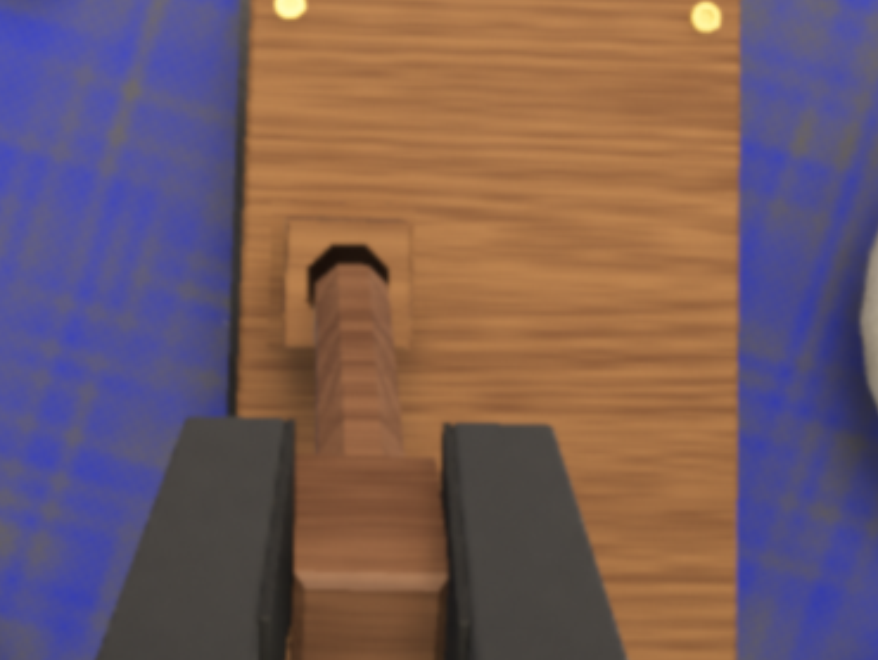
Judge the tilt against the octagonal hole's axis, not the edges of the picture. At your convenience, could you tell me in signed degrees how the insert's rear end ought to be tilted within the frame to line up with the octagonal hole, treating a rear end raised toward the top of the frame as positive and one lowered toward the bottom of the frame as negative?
+24°
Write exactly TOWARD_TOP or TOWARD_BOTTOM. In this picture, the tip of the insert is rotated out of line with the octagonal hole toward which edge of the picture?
TOWARD_TOP
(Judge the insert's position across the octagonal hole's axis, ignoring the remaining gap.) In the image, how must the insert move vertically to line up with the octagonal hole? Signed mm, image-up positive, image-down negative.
+1.2 mm
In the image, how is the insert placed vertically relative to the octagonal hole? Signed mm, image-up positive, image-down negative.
-1.2 mm
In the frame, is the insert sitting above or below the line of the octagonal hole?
Below
